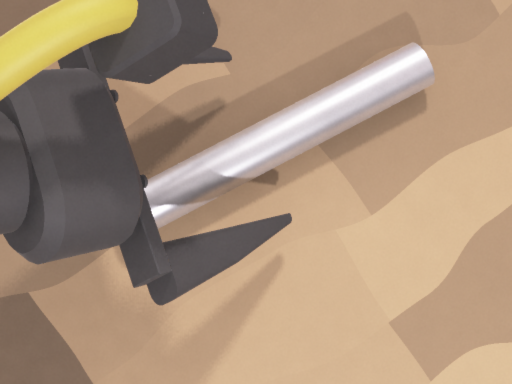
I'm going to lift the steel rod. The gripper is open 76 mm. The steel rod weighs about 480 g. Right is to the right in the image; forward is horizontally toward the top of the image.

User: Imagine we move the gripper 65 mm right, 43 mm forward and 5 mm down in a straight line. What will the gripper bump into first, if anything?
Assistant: Nothing
